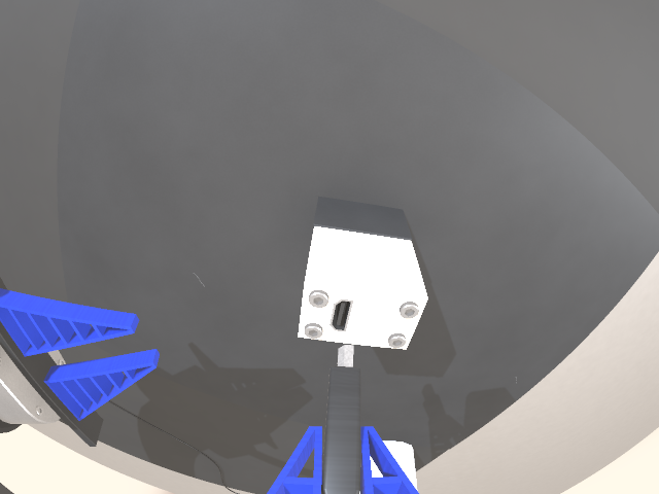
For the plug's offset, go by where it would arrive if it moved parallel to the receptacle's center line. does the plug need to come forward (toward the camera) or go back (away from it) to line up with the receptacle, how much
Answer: forward, 1.0 mm
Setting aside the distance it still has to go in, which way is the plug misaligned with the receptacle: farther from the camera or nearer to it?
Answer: Farther
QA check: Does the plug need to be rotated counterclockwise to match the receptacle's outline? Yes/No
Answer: No
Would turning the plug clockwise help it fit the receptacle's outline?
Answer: Yes.
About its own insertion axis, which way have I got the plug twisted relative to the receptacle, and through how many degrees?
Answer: Counterclockwise, through 7 degrees.
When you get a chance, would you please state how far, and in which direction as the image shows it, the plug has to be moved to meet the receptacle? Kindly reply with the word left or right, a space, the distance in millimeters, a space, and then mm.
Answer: left 1.8 mm
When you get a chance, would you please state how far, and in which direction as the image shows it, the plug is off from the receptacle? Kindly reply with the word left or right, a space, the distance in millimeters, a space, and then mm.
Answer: right 1.8 mm
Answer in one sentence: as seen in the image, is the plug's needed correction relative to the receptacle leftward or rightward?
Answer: Its needed correction is leftward.
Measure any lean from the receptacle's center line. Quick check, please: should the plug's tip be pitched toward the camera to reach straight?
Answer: No
